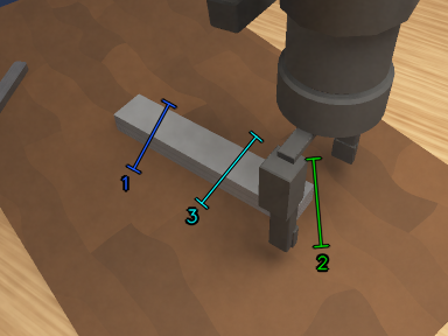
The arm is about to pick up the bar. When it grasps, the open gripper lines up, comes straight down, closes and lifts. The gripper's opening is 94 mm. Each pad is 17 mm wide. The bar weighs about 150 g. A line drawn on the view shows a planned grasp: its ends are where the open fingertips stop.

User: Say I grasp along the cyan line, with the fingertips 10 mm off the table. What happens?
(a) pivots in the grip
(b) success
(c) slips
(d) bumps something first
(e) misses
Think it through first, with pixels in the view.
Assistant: Open fingertips: (201, 203) and (256, 136)
Way in: clear.
The fingers overlap it by 11 mm from their tips.
Width at the pads: 37 mm
Once gripped, the pads press on it head-on.
Weight: about 150 g
Center of mass: (207, 155), 27 mm horizontally from the middle of where it's gripped
The pads can hold that.
Answer: b
